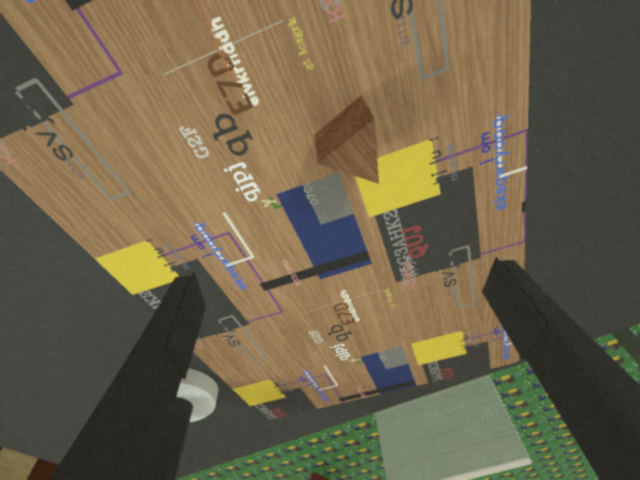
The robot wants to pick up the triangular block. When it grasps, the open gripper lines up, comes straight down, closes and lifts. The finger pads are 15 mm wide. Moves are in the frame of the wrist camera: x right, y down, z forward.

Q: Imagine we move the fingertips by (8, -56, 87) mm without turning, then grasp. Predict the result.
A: It's held firmly, and lifts cleanly.
